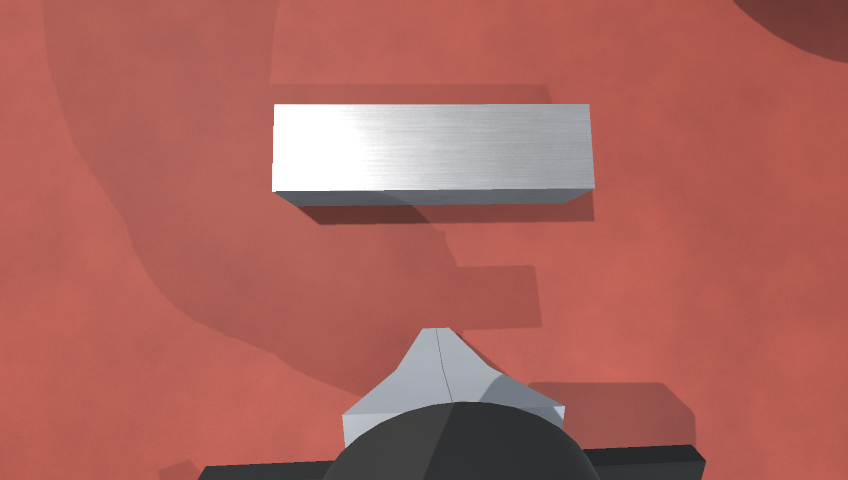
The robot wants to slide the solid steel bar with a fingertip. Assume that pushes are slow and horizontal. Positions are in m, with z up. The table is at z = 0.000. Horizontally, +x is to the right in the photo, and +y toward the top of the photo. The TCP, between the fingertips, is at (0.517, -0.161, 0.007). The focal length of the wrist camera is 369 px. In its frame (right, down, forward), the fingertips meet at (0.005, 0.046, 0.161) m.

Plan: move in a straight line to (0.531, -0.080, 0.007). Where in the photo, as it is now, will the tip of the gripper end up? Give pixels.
(464, 165)

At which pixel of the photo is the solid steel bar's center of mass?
(432, 158)

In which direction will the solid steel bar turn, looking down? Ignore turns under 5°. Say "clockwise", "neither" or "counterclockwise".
counterclockwise

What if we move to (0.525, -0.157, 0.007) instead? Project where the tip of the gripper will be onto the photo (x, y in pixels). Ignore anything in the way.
(453, 335)
